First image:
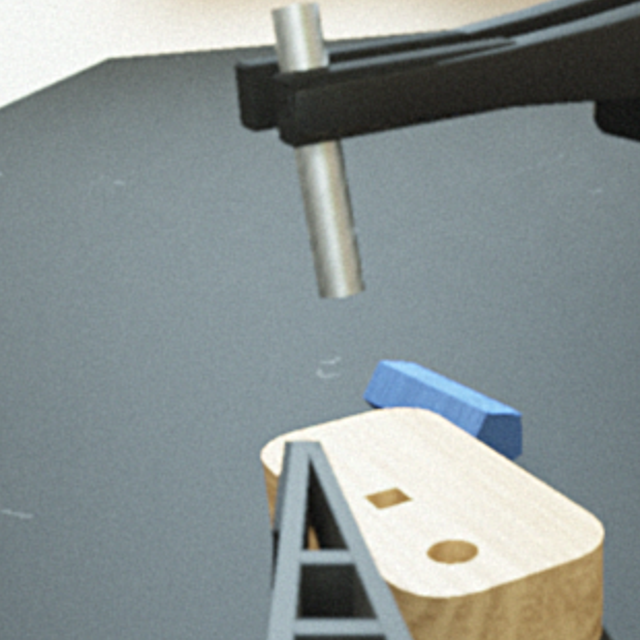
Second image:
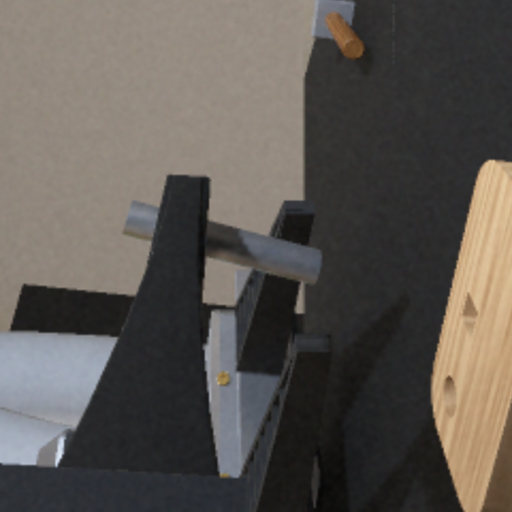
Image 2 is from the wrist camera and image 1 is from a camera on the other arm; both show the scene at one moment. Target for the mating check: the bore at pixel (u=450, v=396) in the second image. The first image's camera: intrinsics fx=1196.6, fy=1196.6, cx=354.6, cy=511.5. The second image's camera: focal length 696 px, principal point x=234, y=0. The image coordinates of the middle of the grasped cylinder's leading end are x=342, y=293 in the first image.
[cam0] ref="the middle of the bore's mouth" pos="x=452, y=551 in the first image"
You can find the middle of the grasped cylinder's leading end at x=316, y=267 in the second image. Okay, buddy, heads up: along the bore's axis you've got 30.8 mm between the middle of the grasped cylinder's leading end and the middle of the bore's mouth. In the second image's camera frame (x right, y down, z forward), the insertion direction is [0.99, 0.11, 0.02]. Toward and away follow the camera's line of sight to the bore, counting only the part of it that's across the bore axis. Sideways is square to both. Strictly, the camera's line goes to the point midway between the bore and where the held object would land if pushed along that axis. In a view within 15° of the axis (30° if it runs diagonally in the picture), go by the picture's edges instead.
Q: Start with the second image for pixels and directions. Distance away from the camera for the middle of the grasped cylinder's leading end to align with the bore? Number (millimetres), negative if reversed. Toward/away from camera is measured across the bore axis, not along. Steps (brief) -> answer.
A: The second image: tip at x=316, y=267, bore at x=450, y=396
The first image: tip at x=342, y=293, bore at x=452, y=551
Let g be the gap along the axis, d the offset away from the second image's camera, and s the offset downward in the second image
s ≈ -20.7 mm
In the second image it looks 24.0 mm out along the axis: 0.95 g + 0.32 d + 0.02 s = 24.0
In the first image it looks 37.3 mm out along the axis: 0.87 g - 0.45 d - 0.19 s = 37.3
Solving: g = 30.7 mm, d = -14.8 mm
Final answer: 14.8
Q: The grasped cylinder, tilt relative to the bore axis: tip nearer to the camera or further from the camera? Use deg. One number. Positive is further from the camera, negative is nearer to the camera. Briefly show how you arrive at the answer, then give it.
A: If it were straight, the grasped cylinder would be seen about 81° from end-on
It's seen about 76° from end-on
Its rear end leans 81 - 76 = 5° nearer to the camera, so its tip points further from the camera
Final answer: 5
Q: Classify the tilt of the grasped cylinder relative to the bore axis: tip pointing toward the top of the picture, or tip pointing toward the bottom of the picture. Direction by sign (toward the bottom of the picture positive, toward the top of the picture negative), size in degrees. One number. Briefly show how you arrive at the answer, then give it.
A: Tip at x=316, y=267
30 mm back along its center line: x=167, y=227
If it were straight, that would be at x=163, y=250
The difference has a component of 22.0 px toward the top of the picture
At about 5.46 px/mm, that's 22.0 / 5.46 = 4.0 mm
Its rear end leans asin(4.0 / 30) = 8° that way, so its tip points toward the bottom of the picture
Final answer: 8
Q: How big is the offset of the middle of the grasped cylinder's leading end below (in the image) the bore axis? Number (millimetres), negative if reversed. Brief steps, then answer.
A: Tip at x=316, y=267, bore at x=450, y=396
Gap along the axis ≈ 30.8 mm
Pushed straight in, it lands at x=472, y=284
Its miss has a component of 114.9 px toward the top of the picture
Scale that way ≈ 5.56 px/mm
Offset = 114.9 / 5.56 = 20.7 mm
Final answer: -20.7
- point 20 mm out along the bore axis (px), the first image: x=445, y=416
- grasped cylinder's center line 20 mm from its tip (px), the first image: x=317, y=147
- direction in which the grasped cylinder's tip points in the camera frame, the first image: [0.16, 0.93, 0.32]
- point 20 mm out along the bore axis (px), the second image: x=352, y=386
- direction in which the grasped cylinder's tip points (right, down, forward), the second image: [0.96, 0.27, 0.05]
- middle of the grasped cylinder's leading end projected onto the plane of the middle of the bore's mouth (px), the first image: x=360, y=488
